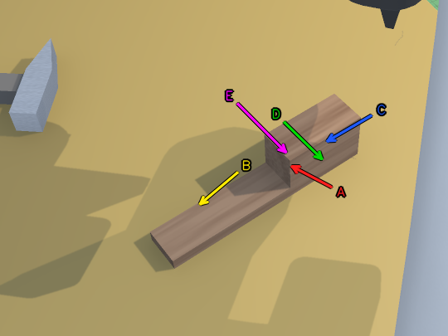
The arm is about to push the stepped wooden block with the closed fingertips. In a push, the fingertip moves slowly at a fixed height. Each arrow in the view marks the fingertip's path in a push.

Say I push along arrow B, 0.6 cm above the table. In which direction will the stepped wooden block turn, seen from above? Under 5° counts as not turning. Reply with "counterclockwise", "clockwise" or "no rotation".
no rotation
